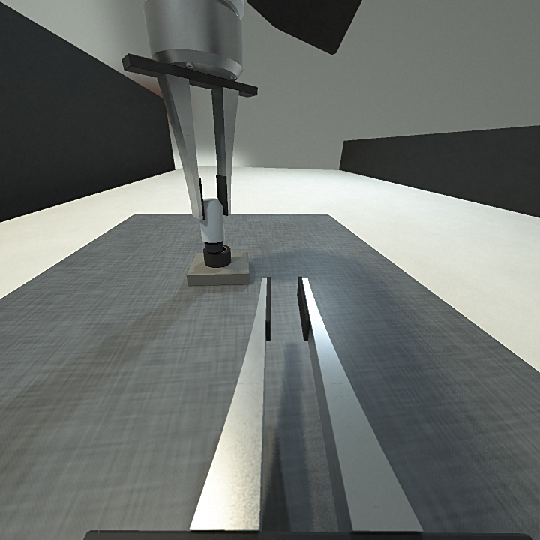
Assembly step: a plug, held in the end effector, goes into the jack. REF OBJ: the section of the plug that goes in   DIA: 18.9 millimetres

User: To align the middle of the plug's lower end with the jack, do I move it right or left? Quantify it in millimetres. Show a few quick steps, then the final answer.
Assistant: Tip at (214, 251), jack at (217, 249)
Gap along the axis ≈ 0.4 mm
Pushed straight in, it lands at (214, 251)
Its miss has a component of 2.5 px left
Scale that way ≈ 0.96 px/mm
Offset = 2.5 / 0.96 = 2.6 mm
So: Right, 2.6 mm

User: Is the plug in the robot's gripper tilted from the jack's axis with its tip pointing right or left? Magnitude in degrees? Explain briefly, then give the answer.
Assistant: Tip at (214, 251)
50 mm back along its center line: (210, 202)
If it were straight, that would be at (210, 202)
The difference has a component of 0.1 px right
At about 1.09 px/mm, that's 0.1 / 1.09 = 0.1 mm
Its upper end leans asin(0.1 / 50) = 0° that way
So: 0 degrees
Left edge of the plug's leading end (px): (208, 251)
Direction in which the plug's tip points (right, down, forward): [-0.04, 0.88, 0.47]
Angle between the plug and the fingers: 0 degrees
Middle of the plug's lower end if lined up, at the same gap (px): (217, 248)
